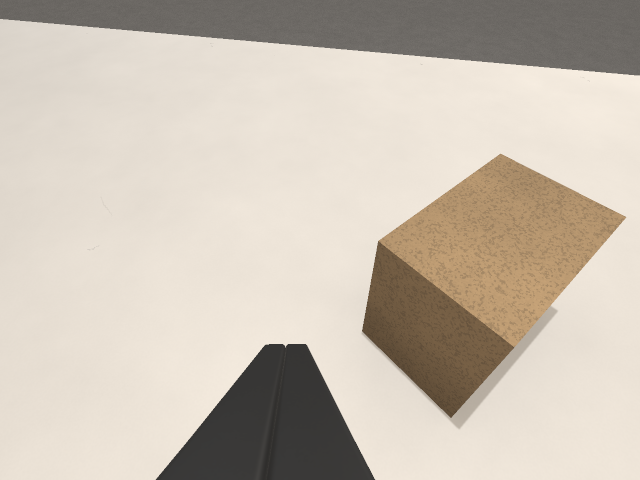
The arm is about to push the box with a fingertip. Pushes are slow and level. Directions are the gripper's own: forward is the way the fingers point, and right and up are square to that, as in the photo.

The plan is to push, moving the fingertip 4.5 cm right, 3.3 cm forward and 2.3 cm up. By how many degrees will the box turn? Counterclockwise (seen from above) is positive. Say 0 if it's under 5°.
-18

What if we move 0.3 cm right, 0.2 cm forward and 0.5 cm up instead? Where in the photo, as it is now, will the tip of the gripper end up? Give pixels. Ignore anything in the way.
(297, 340)

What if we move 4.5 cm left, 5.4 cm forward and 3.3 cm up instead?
(191, 224)

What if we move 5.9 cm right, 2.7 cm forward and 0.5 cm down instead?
(443, 329)
